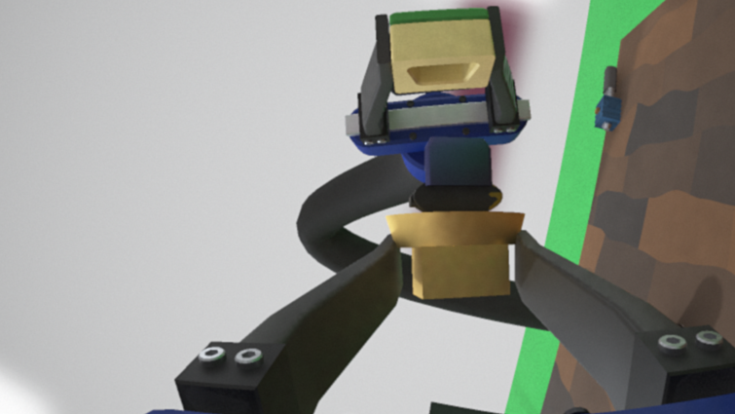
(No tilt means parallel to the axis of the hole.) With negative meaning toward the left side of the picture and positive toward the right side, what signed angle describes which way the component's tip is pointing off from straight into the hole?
+5°

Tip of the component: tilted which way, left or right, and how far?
5° to the right

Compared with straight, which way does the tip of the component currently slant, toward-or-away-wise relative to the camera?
Toward the camera

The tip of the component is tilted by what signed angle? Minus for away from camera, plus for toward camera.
+6°

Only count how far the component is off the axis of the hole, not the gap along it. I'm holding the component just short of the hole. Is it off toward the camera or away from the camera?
It's off away from the camera.

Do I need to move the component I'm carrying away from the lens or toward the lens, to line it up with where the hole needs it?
I need to move it toward the lens.

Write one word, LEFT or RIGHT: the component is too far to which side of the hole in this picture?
RIGHT

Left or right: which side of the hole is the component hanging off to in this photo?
right

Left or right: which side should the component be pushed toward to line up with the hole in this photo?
left
